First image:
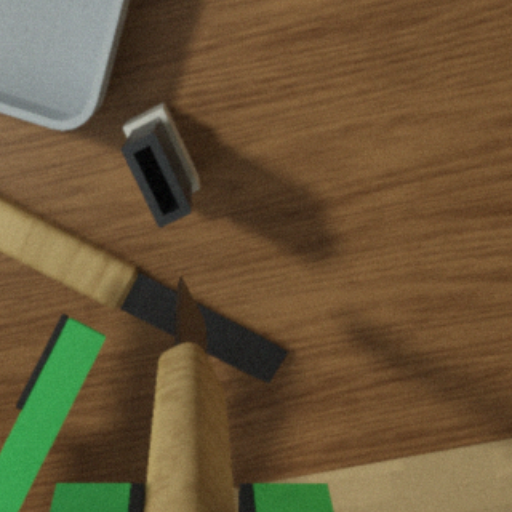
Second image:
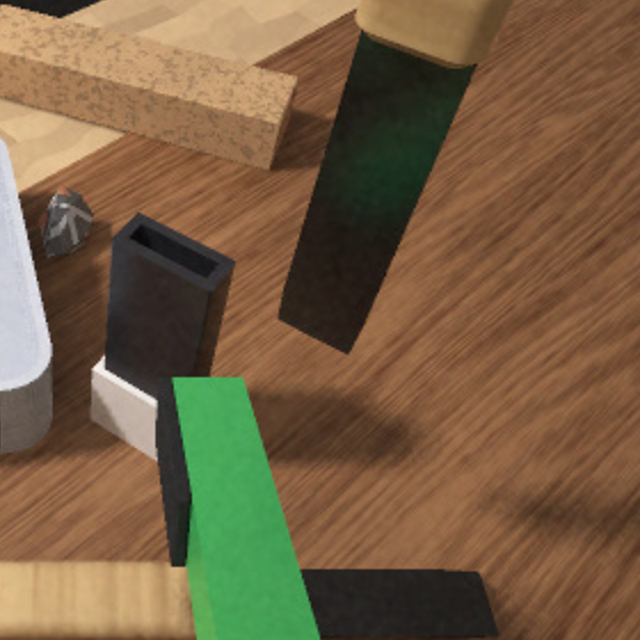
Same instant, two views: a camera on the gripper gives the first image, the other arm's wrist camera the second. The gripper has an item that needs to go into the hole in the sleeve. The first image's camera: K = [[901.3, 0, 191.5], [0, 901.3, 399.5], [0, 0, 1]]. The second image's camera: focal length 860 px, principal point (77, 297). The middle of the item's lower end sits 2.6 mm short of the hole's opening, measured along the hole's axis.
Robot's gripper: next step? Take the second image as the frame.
Shift the item 28.2 mm left and 15.0 mm to the far side. Then guide it straight in.
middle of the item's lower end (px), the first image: (192, 298)
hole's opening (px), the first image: (156, 181)
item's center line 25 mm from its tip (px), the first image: (192, 326)
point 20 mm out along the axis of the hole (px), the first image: (153, 194)
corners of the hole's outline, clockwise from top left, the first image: (132, 153), (149, 145), (179, 208), (163, 216)
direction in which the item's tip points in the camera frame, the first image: [0.00, -0.38, 0.92]
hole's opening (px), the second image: (173, 250)
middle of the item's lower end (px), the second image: (312, 335)
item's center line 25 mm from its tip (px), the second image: (349, 236)
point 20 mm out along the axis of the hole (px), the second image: (184, 172)
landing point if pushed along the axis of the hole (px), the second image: (309, 344)
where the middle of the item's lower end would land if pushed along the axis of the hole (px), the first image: (192, 295)
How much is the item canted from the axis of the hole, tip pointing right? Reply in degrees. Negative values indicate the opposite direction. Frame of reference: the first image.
0
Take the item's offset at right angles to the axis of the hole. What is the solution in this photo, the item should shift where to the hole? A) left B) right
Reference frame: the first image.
A
